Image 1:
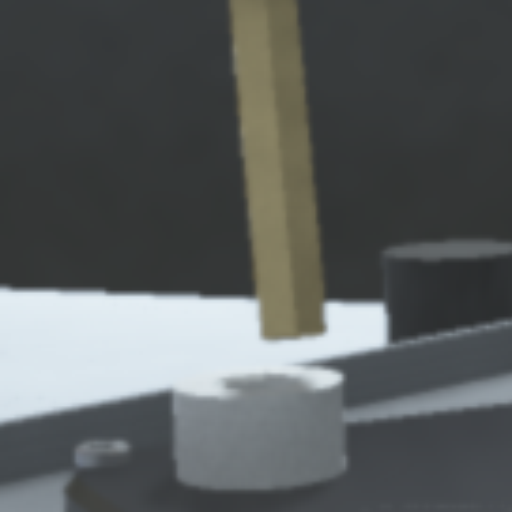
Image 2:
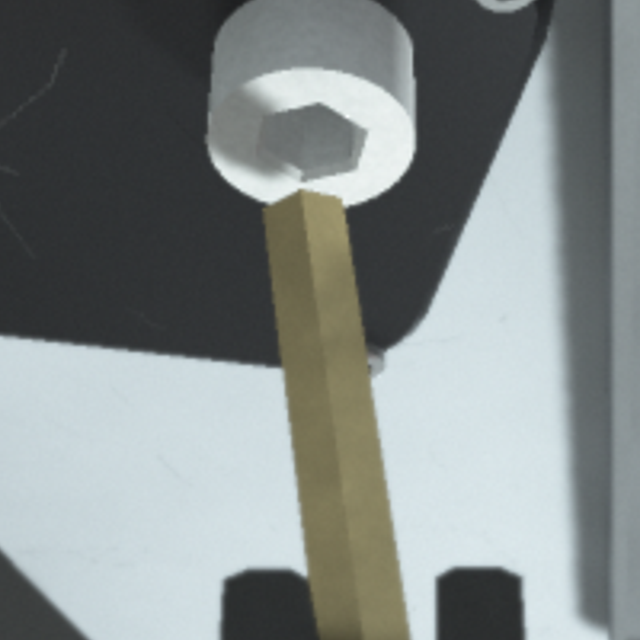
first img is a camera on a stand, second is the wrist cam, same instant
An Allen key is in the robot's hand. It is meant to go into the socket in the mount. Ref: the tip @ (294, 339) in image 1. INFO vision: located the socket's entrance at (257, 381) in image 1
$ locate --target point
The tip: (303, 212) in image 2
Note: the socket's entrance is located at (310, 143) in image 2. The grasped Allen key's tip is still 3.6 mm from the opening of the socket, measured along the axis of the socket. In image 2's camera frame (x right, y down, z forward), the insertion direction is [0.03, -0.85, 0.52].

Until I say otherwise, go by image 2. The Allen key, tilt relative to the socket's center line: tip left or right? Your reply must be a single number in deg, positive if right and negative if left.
-8
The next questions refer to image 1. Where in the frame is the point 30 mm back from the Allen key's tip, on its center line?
(264, 25)
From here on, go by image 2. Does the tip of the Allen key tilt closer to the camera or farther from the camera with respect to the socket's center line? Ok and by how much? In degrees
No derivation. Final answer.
Closer, 1°
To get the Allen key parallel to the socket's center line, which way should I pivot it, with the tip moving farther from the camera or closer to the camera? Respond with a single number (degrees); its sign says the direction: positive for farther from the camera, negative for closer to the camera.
1
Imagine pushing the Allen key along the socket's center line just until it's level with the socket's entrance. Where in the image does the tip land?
(304, 177)
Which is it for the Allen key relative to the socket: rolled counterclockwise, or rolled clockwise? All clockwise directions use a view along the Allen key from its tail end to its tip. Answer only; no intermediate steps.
Counterclockwise
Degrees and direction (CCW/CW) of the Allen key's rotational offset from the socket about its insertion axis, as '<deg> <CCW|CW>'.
14 CCW
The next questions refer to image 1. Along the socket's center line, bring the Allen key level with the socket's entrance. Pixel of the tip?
(295, 376)
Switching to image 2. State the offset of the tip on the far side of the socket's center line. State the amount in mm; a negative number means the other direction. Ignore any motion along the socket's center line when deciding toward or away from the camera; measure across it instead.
3.9
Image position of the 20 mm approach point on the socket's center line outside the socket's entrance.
(303, 364)
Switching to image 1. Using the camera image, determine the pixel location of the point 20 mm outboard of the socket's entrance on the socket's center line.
(248, 168)
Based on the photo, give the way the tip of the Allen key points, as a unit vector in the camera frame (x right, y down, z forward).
[0.10, 0.99, -0.11]
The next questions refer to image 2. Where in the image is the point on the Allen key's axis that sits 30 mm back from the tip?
(353, 570)
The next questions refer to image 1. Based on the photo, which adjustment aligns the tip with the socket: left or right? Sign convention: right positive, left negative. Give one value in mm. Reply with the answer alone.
-3.6
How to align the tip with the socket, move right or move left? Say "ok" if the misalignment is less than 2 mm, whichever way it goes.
Left
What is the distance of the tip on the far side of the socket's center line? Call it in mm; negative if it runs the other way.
1.5
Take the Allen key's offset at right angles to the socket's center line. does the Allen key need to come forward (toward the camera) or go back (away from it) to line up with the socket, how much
forward, 1.5 mm
